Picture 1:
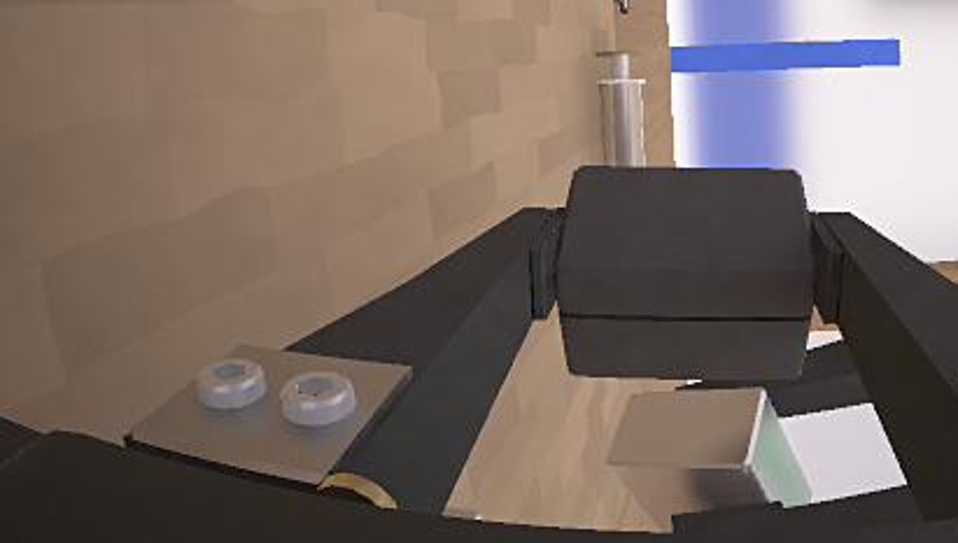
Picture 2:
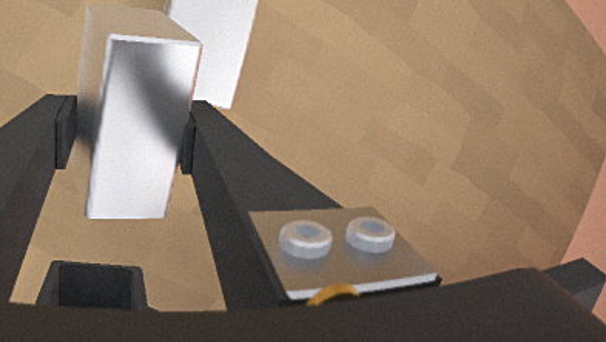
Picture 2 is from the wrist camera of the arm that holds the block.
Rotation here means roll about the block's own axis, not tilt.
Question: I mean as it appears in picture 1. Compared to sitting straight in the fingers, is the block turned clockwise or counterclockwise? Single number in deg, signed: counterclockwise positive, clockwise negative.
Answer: -13.2

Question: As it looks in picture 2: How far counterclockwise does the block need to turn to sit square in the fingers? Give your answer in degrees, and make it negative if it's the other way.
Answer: -13.2

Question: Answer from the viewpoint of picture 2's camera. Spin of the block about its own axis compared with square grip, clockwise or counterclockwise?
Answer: counterclockwise

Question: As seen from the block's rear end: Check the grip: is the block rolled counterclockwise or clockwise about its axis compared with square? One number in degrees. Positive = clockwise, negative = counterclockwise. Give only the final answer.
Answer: -13.2
